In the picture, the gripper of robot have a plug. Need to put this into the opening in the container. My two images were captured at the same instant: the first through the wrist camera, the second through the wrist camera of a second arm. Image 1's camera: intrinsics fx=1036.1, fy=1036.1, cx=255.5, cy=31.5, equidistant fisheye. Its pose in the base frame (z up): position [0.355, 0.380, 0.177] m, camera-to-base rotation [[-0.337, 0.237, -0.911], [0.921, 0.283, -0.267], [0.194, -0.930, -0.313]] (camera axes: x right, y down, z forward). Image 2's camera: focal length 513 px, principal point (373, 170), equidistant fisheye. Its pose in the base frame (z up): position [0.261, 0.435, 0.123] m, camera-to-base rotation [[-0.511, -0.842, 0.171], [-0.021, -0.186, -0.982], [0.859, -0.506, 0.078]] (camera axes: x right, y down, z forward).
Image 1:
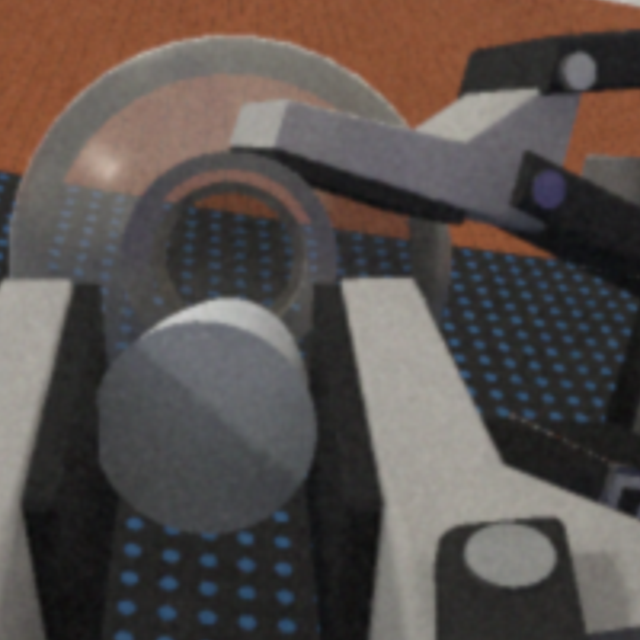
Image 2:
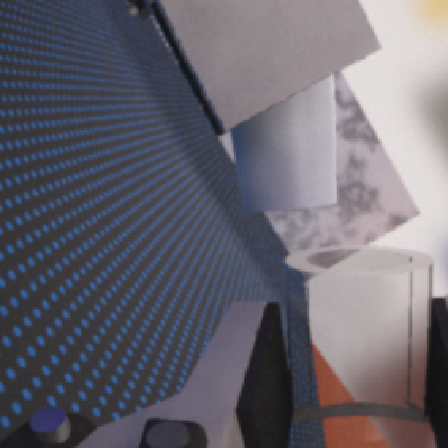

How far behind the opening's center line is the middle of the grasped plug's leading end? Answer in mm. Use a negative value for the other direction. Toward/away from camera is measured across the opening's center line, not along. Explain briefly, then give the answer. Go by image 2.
Tip at (290, 207), opening at (359, 258)
Gap along the axis ≈ 8.4 mm
Pushed straight in, it lands at (291, 262)
Its miss has a component of 3.4 px toward the viewer
Scale that way ≈ 1.39 px/mm
Offset = 3.4 / 1.39 = 2.4 mm
Answer: -2.4
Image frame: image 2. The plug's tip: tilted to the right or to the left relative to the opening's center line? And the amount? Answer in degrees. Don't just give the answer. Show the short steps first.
Tip at (290, 207)
10 mm back along its center line: (283, 139)
If it were straight, that would be at (290, 139)
The difference has a component of 6.3 px to the left
At about 6.74 px/mm, that's 6.3 / 6.74 = 0.9 mm
Its tail end leans asin(0.9 / 10) = 5° that way, so its tip points to the right
Answer: right, 5 degrees
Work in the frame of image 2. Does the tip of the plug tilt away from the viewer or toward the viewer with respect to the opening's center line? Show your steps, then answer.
If it were straight, the plug would be seen about 84° from end-on
It's seen about 87° from end-on
Its tail end leans 87 - 84 = 3° away from the viewer, so its tip points toward the viewer
Answer: toward
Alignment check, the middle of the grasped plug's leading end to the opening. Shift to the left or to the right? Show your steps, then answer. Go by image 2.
Tip at (290, 207), opening at (359, 258)
Gap along the axis ≈ 8.4 mm
Pushed straight in, it lands at (291, 262)
Its miss has a component of 68.1 px to the left
Scale that way ≈ 6.58 px/mm
Offset = 68.1 / 6.58 = 10.3 mm
Answer: right
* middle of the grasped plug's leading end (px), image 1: (228, 367)
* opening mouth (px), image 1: (229, 258)
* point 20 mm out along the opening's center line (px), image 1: (228, 260)
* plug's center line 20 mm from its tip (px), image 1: (209, 415)
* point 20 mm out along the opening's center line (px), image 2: (359, 128)
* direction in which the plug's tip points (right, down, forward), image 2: [0.10, 1.00, -0.01]
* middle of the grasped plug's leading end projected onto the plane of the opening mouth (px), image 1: (229, 358)
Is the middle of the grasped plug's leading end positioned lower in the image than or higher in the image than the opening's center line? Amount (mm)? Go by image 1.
lower, 10.6 mm
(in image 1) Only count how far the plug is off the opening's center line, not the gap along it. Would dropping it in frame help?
No
